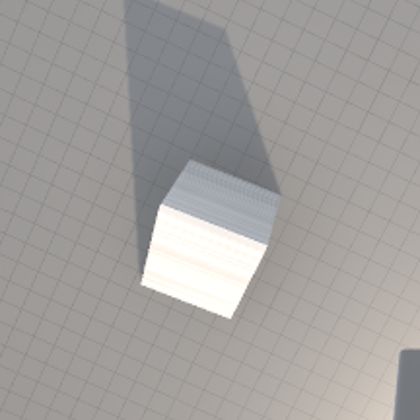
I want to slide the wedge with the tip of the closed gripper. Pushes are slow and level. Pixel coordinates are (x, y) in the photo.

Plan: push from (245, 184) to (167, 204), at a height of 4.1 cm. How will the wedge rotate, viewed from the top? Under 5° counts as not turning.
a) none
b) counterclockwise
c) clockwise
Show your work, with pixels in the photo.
In the photo, it goes mostly left.
The center of mass is at (210, 237). Projected to the push's height, it's at (198, 265).
The push's line passes above the center of mass.
Pushing left, above the center of mass, turns it counterclockwise.
Answer: b
